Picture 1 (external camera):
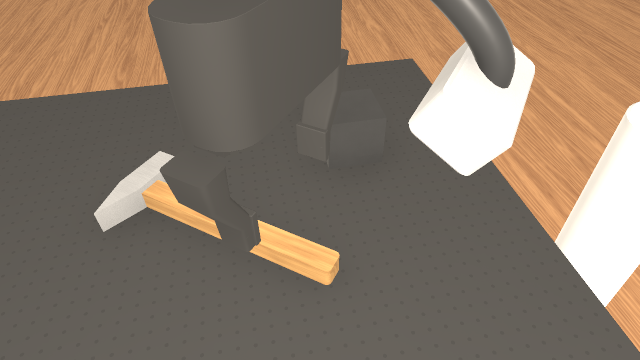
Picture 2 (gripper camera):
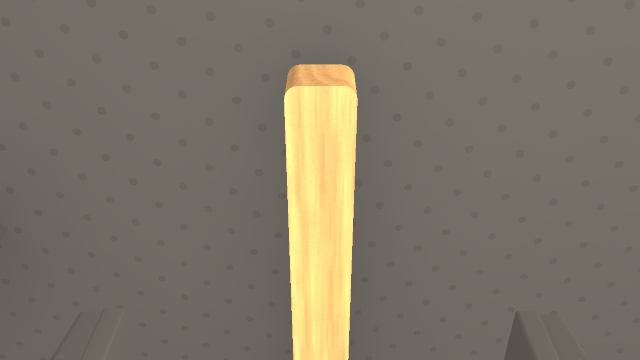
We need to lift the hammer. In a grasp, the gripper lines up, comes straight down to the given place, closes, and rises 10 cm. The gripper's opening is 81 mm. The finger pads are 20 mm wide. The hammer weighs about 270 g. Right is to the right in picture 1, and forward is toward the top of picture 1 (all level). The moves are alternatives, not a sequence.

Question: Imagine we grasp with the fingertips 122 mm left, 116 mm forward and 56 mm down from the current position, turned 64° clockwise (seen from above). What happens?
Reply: It slips out as the fingers close.

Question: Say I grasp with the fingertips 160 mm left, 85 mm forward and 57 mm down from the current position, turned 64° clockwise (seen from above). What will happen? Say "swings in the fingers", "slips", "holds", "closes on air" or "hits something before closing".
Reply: hits something before closing

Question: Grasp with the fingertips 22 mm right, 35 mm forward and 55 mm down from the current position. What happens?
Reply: A finger hits the hammer on the way in.

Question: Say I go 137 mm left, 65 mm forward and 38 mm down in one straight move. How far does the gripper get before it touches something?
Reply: All the way

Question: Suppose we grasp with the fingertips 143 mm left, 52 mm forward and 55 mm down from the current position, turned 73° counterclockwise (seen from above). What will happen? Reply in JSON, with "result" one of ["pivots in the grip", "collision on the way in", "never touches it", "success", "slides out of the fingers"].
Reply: {"result": "success"}

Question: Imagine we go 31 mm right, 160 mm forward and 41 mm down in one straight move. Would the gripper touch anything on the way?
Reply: Yes.

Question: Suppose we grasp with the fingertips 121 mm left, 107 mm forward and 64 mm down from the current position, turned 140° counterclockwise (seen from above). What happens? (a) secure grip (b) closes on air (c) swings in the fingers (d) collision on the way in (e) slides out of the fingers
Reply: e

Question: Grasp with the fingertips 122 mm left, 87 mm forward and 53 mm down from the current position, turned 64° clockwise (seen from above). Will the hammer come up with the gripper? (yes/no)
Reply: yes

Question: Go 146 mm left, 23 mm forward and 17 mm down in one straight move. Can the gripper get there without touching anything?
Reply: Yes.

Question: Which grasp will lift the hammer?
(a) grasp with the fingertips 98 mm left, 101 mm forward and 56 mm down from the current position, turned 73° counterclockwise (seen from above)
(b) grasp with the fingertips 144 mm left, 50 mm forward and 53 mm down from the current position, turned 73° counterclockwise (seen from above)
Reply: (b)

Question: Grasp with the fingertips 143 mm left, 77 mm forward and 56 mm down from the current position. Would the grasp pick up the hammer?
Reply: No

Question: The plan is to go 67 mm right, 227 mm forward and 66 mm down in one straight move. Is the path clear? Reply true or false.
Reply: false

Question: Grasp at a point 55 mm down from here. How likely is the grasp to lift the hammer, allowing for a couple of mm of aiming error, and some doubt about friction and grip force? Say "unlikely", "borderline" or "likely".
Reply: borderline
